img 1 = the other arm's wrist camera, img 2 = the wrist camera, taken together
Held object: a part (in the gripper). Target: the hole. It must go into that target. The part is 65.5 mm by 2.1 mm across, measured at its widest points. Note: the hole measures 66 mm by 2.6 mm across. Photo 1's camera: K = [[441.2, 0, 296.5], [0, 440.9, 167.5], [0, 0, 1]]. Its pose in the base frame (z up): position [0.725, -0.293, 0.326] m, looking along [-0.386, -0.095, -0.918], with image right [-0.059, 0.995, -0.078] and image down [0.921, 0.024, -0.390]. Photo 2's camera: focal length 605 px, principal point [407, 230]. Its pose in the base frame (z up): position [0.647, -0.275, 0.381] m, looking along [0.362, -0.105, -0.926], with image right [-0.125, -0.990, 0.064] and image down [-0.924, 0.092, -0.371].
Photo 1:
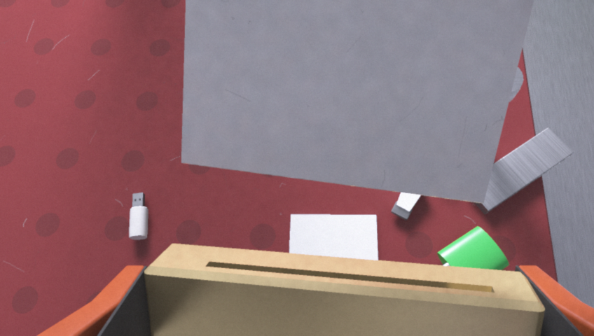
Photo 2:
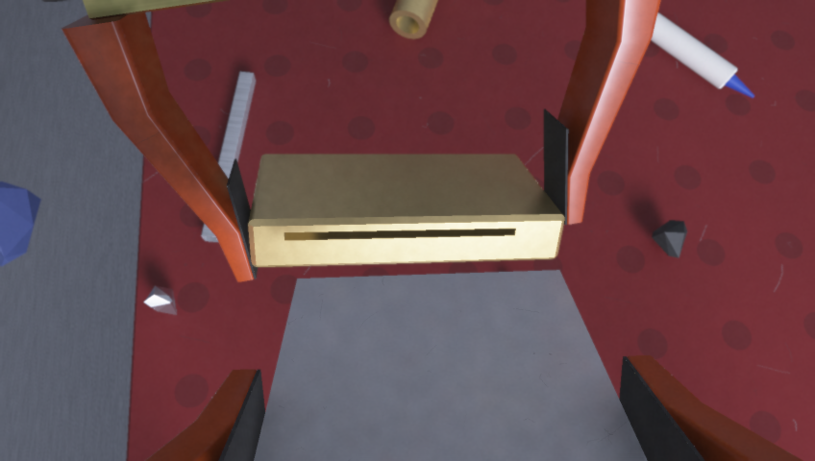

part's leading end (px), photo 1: [328, 181]
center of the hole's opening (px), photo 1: [342, 275]
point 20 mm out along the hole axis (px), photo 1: [344, 194]
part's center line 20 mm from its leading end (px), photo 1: [341, 89]
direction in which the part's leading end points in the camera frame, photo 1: [-0.10, 0.95, 0.30]
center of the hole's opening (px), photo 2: [403, 234]
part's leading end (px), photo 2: [428, 277]
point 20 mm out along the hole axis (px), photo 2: [413, 272]
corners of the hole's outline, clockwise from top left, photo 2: [284, 232], [515, 228], [514, 235], [285, 240]
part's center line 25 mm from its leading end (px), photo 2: [435, 341]
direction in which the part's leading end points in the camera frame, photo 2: [-0.03, -0.48, 0.88]
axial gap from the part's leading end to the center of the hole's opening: 22.9 mm
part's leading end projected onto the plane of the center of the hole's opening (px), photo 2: [415, 232]
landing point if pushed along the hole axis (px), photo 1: [327, 275]
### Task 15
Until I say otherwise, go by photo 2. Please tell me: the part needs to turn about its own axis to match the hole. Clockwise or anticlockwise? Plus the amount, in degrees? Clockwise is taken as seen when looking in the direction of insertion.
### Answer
4 degrees clockwise
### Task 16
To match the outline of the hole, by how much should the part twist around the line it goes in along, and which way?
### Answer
Clockwise, 4°.
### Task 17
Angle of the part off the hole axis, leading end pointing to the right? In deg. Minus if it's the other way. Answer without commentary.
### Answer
6
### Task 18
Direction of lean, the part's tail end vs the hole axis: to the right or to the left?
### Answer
left
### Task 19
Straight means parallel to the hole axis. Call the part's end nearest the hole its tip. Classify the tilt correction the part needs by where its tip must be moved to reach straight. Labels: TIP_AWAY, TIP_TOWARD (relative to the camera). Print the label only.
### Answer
TIP_TOWARD
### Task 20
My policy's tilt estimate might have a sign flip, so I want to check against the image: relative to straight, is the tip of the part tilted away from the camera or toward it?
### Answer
The tip is tilted away from the camera.
